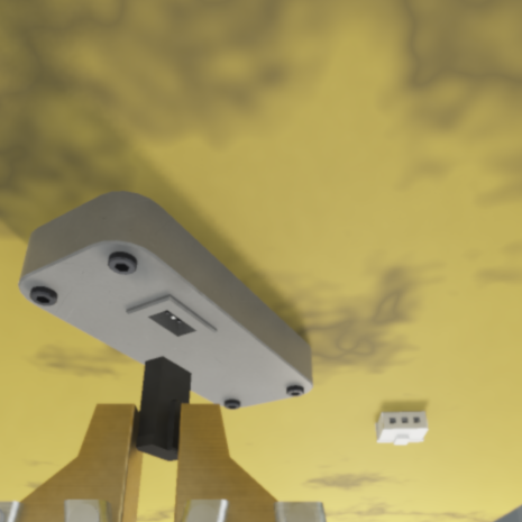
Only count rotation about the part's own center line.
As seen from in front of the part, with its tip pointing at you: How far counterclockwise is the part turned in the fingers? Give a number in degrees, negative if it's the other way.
-31
